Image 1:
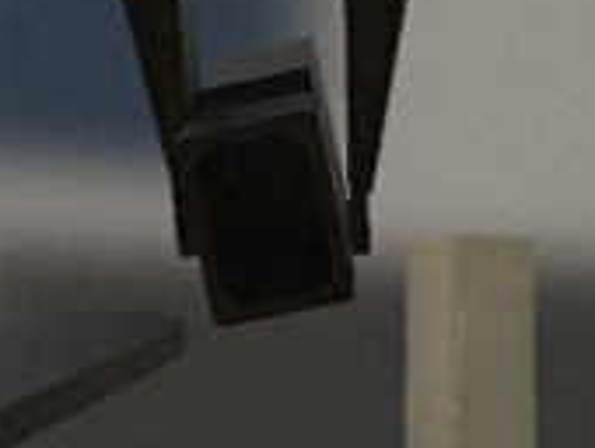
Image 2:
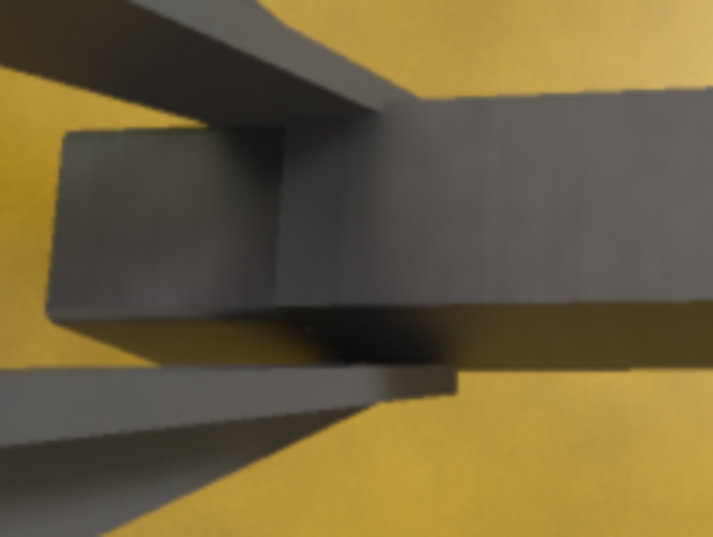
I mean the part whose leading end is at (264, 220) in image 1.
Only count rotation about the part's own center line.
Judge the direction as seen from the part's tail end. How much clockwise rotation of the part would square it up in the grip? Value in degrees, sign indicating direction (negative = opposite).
-11

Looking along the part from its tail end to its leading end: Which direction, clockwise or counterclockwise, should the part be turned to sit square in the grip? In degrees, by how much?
11 degrees counterclockwise

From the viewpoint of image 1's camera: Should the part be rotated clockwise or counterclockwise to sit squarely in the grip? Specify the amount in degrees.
11 degrees clockwise
